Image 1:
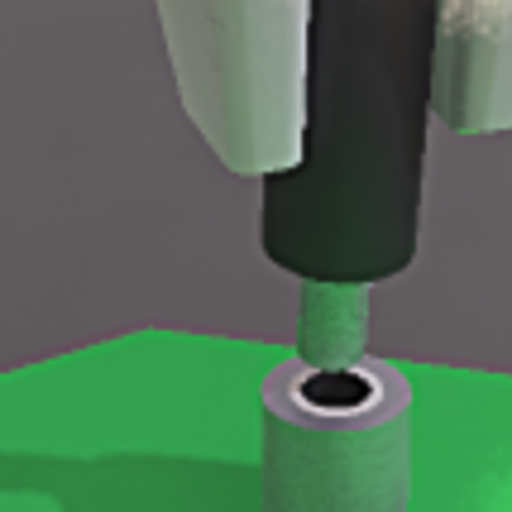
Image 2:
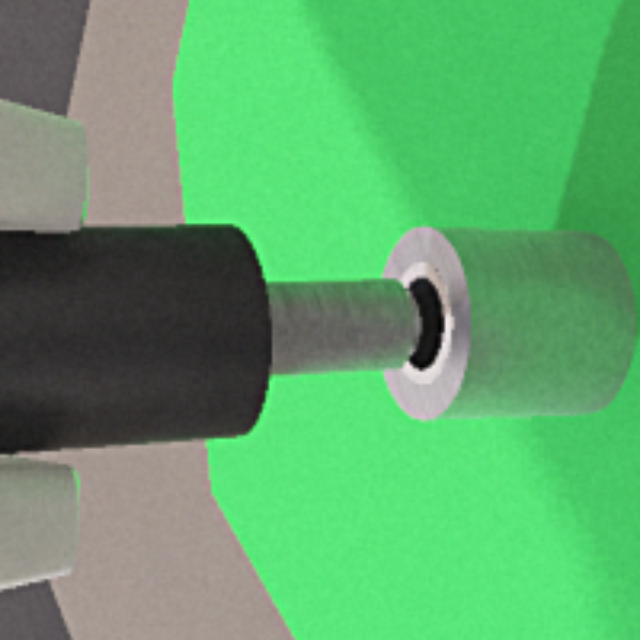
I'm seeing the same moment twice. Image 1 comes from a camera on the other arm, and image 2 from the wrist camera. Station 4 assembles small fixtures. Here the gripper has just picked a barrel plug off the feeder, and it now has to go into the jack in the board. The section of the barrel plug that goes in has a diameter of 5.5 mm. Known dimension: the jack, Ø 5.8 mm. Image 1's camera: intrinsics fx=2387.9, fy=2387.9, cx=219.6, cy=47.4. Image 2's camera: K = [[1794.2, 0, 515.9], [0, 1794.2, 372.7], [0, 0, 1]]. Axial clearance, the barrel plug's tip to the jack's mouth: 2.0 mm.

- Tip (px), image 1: [329, 358]
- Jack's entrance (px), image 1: [335, 390]
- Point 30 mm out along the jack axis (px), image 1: [339, 49]
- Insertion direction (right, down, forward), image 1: [0.01, 0.91, 0.41]
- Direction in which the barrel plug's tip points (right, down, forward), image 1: [-0.04, 0.89, 0.45]
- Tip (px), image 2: [406, 323]
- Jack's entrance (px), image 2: [421, 323]
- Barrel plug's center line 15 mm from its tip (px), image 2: [165, 333]
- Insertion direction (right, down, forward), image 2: [0.85, -0.02, 0.53]
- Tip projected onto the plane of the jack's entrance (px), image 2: [434, 323]
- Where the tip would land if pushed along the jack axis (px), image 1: [329, 379]
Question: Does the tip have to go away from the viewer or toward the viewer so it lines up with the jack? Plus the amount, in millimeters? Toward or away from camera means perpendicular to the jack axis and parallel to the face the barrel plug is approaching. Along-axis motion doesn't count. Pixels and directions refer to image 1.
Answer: 1.5 mm toward
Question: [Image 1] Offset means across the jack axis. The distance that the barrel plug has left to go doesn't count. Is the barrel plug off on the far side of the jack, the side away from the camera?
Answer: Yes
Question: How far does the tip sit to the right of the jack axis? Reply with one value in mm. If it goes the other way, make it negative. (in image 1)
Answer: -0.5
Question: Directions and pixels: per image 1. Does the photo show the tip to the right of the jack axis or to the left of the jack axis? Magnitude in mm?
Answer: 0.5 mm left
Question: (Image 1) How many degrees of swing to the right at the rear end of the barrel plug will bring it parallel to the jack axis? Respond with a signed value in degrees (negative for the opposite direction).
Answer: -3
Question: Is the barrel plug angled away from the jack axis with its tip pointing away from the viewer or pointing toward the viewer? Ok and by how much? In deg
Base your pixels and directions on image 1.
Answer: 2° away
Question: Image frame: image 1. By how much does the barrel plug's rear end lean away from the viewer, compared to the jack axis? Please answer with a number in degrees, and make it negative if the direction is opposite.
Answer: -2
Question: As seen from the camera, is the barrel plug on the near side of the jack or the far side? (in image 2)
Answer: near
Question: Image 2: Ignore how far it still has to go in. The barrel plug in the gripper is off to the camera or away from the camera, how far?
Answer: To the camera, 1.6 mm.
